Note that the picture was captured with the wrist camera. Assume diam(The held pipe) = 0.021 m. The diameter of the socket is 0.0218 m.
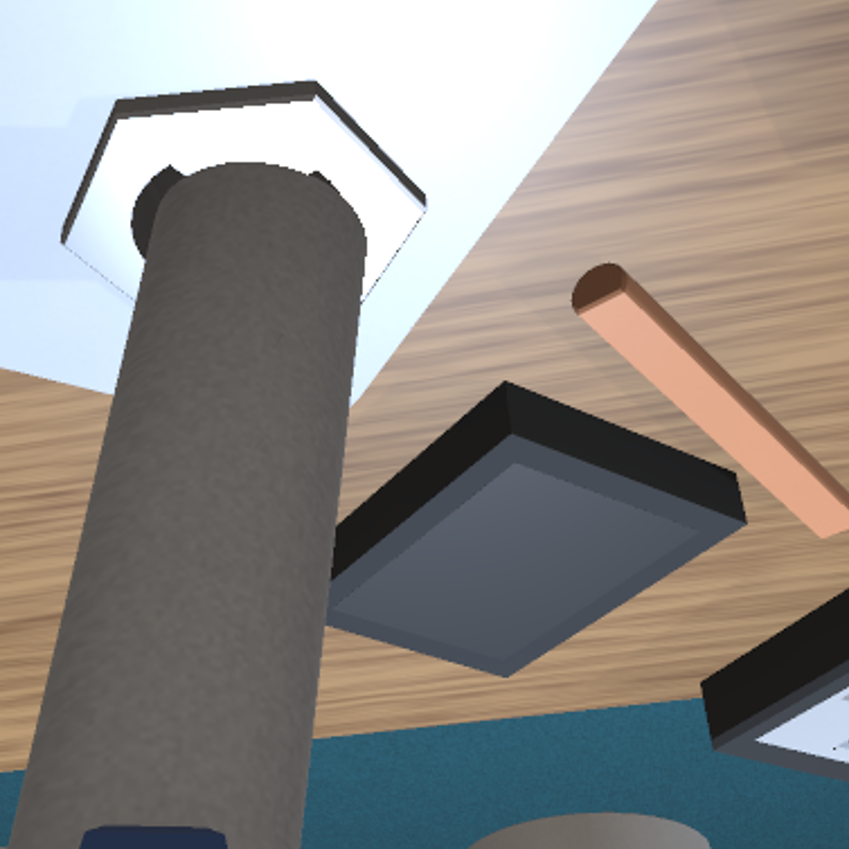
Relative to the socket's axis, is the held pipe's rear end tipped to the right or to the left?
left
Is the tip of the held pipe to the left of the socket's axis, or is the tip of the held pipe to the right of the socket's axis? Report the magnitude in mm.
1.9 mm right
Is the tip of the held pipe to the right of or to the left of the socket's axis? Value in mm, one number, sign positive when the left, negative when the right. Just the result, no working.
-1.9
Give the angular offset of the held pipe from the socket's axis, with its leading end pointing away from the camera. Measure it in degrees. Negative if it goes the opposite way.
-1.1
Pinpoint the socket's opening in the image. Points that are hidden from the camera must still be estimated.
(241, 229)
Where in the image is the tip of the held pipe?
(260, 239)
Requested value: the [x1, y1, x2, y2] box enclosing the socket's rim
[131, 147, 351, 302]
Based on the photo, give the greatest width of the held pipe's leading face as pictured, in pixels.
213
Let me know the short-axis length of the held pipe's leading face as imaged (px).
144
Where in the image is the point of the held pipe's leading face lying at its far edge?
(259, 308)
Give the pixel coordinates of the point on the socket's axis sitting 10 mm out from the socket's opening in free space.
(239, 305)
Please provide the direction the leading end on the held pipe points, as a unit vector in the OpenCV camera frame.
[0.11, -0.80, 0.60]
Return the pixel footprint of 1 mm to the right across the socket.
10.1
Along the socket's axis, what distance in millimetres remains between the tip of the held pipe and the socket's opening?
1.4 mm
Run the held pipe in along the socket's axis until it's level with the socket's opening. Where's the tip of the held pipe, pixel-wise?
(260, 229)
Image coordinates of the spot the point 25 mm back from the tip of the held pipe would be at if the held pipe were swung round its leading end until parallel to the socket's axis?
(258, 446)
